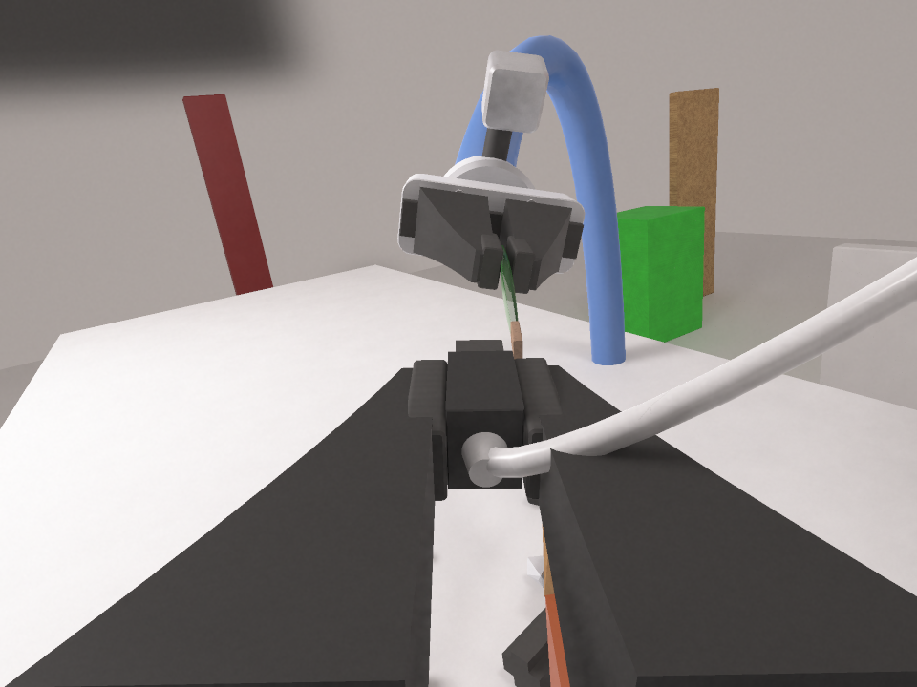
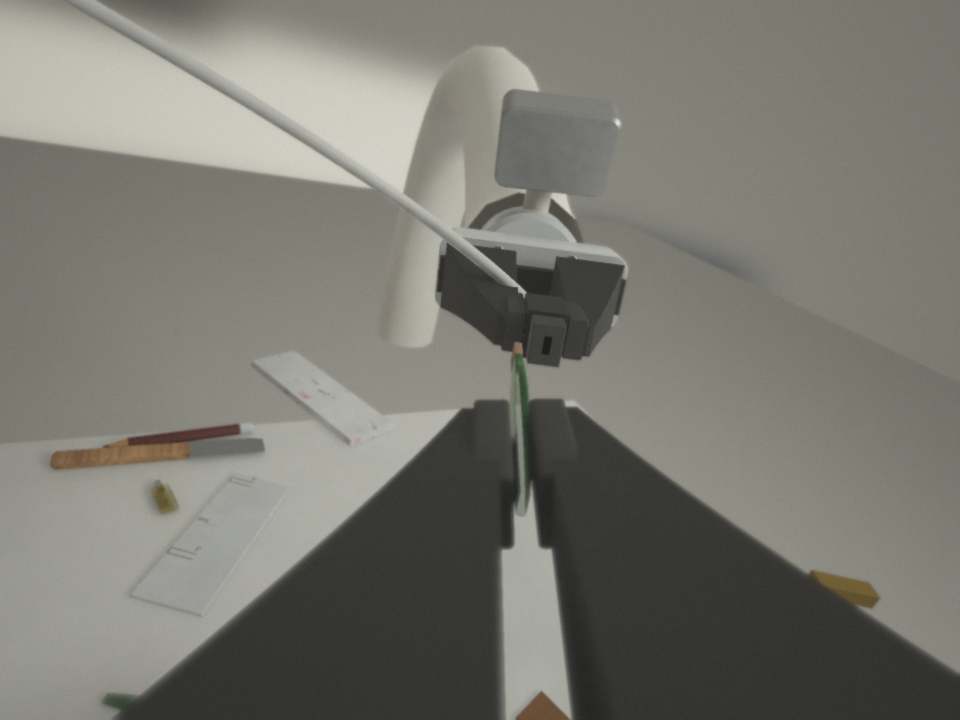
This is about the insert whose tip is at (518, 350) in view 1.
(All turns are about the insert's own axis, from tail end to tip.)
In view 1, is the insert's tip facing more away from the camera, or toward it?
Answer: toward
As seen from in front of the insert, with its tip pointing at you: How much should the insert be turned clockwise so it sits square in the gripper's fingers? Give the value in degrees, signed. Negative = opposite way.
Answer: 12
